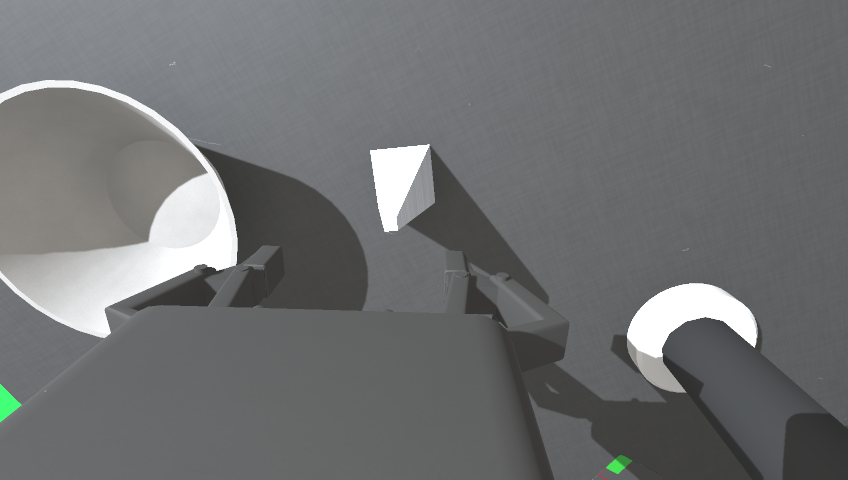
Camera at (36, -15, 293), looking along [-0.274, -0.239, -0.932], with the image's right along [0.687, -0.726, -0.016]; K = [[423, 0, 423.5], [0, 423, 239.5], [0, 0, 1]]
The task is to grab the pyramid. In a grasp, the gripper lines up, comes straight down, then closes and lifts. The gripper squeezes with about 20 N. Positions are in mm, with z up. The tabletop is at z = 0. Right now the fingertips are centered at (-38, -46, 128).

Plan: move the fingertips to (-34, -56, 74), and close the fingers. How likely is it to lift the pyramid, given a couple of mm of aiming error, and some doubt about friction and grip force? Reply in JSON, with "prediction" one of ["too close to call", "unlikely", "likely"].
{"prediction": "too close to call"}
